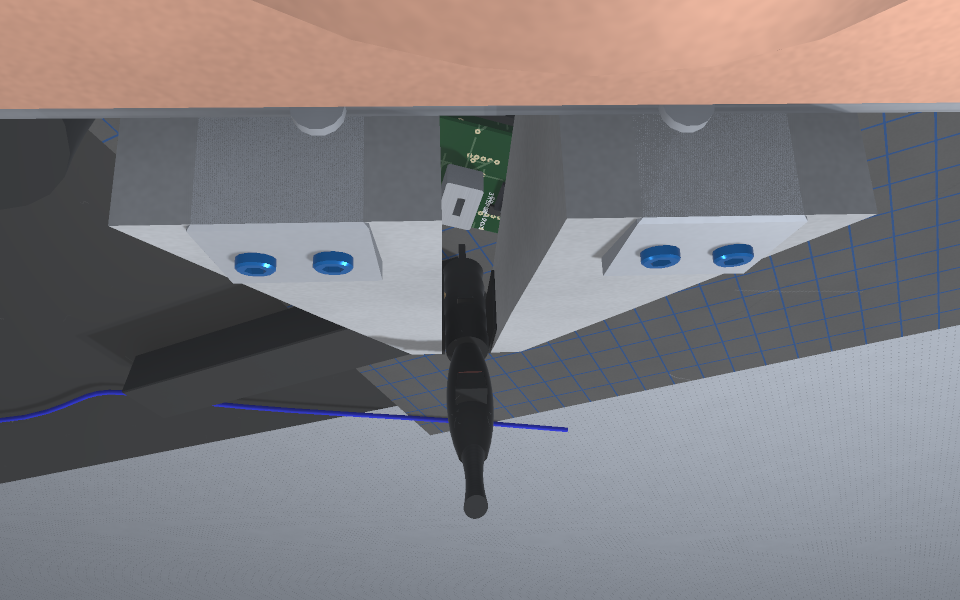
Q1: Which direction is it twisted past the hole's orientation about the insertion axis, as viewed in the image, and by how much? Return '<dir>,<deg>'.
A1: counterclockwise,15
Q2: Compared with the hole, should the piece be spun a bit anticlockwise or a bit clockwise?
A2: clockwise
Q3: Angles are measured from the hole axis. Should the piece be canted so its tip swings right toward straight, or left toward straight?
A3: Right
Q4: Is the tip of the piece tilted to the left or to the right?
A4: The tip is tilted to the left.
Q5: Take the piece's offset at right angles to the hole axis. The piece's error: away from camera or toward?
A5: Toward the camera.
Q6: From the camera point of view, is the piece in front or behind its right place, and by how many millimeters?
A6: In front, 4.2 mm
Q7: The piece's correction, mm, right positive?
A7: -1.2 mm
